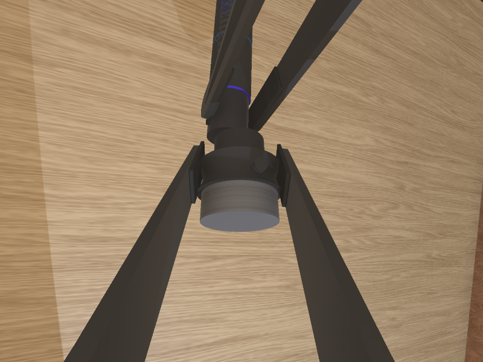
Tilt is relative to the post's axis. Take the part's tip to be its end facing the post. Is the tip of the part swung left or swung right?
It's swung left.
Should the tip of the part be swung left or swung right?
It should be swung right.
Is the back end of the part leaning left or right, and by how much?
Right, 2°
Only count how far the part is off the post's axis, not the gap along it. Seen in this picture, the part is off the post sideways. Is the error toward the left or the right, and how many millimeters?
Toward the right, 6.8 mm
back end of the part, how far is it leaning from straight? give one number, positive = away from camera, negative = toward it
-6°
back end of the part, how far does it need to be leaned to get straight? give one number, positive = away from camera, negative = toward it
+6°
